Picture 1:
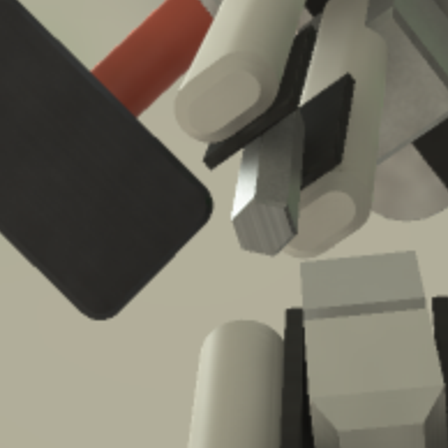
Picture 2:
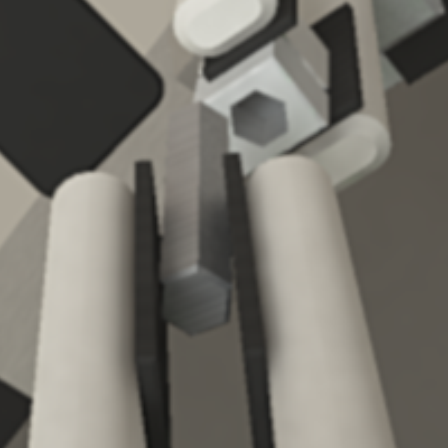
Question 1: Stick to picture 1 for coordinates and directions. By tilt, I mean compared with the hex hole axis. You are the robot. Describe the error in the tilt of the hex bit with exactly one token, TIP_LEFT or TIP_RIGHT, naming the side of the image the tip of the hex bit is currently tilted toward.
TIP_LEFT
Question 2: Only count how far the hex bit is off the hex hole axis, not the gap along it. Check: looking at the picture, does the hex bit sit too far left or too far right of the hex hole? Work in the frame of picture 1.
Too far left
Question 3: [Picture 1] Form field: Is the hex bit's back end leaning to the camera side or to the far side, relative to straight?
The back end leans 2° to the far side.
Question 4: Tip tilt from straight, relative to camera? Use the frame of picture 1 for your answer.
2° toward the camera.
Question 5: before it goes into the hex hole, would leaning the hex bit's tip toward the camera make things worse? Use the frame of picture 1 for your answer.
yes
